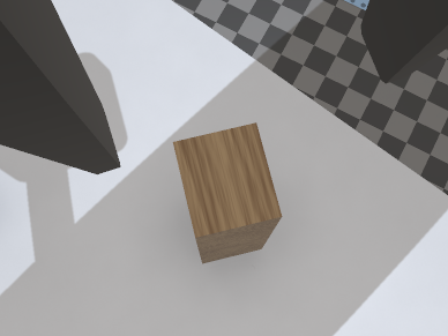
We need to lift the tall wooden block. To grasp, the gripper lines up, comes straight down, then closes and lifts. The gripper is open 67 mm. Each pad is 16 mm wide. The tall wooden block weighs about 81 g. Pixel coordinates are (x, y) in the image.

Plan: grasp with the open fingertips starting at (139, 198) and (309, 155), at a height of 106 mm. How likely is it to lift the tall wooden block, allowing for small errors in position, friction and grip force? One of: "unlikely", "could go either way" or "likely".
could go either way
